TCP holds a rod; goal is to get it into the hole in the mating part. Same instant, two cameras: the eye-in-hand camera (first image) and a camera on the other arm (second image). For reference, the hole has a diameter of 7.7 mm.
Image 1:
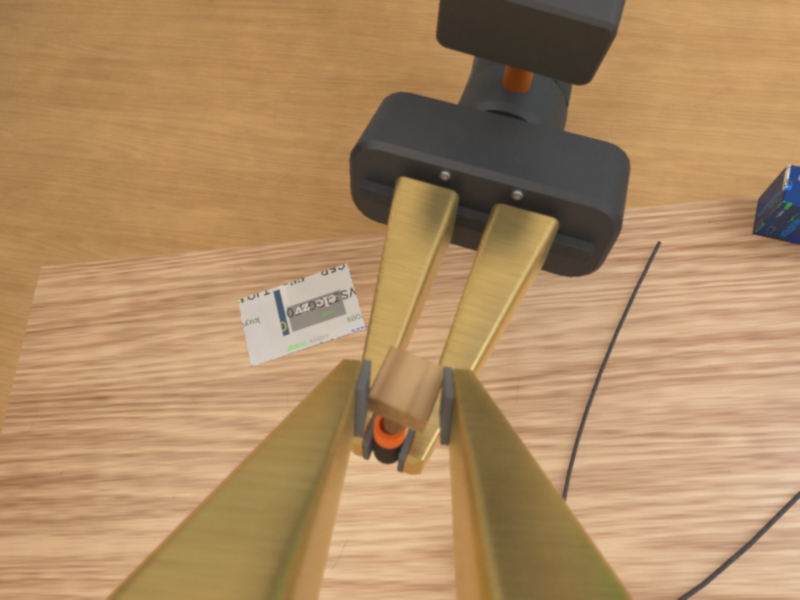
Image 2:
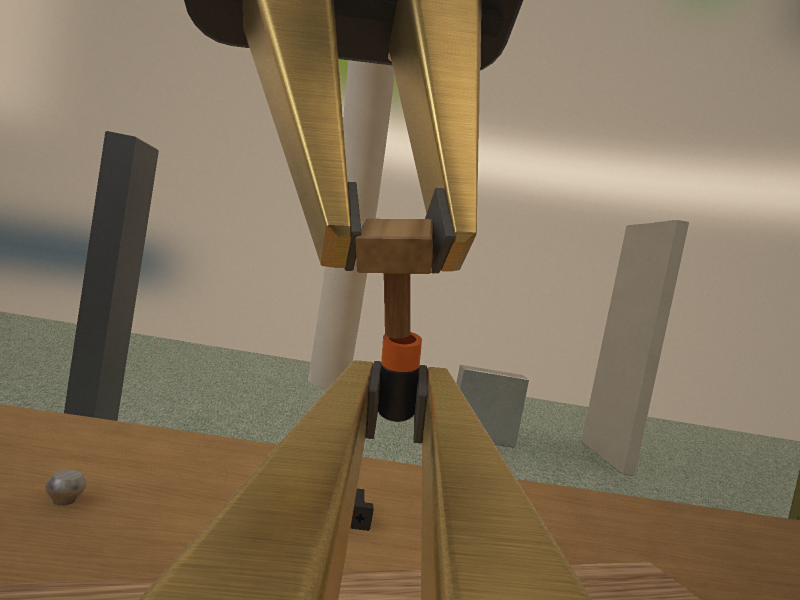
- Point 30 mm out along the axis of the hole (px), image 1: (394, 382)
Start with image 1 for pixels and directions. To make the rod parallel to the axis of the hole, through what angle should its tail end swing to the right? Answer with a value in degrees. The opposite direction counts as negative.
-5
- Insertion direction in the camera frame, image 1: [-0.05, 0.59, 0.81]
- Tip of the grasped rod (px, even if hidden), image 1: (394, 424)
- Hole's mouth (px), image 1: (390, 424)
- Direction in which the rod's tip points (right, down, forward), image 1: [-0.14, 0.59, 0.80]
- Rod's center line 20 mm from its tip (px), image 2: (397, 266)
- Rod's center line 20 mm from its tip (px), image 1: (403, 397)
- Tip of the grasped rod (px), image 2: (397, 334)
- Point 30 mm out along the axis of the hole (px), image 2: (411, 233)
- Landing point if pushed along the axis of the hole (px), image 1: (394, 425)
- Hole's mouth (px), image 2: (402, 338)
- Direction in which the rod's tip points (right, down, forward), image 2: [0.01, 0.92, 0.38]
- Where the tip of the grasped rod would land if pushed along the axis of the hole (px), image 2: (397, 337)
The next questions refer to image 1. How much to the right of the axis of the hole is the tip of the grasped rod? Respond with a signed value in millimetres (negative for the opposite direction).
1.3
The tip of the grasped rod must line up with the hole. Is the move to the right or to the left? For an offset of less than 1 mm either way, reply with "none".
Left
